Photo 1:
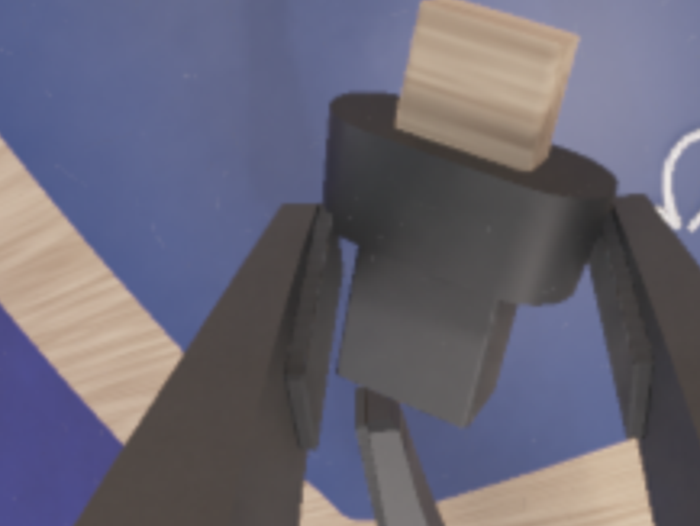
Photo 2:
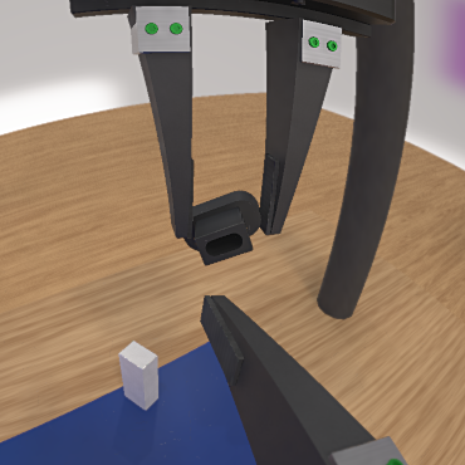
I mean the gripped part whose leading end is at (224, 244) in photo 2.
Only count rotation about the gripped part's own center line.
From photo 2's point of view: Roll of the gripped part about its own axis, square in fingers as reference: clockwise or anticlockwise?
anticlockwise
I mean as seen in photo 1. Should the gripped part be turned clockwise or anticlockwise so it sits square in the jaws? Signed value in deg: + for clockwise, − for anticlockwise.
-22.5
